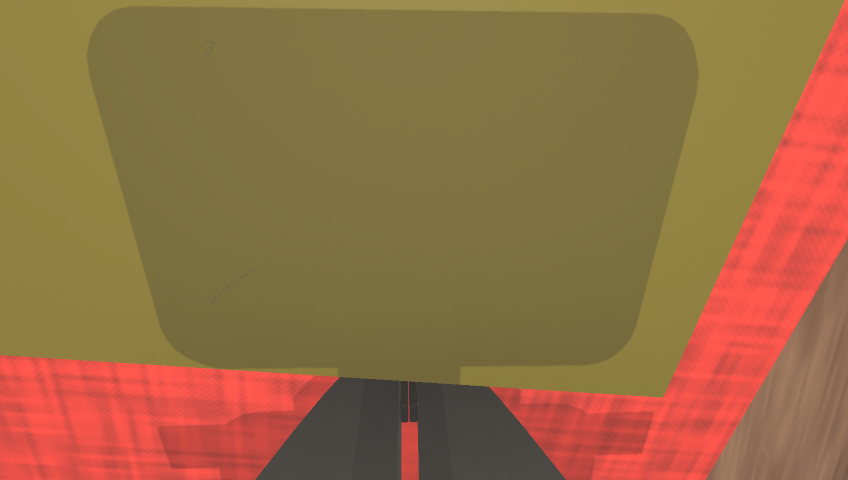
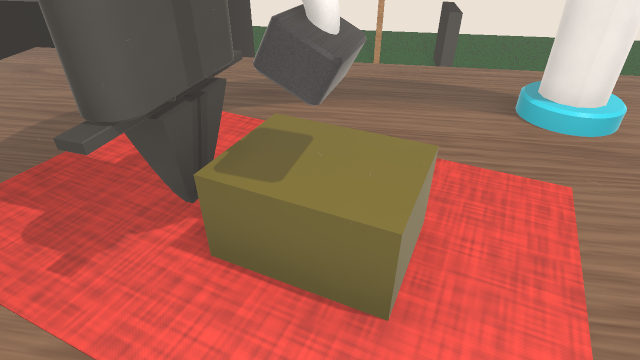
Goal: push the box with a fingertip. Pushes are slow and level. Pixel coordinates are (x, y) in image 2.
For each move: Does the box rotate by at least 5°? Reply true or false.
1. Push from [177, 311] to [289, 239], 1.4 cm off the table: false
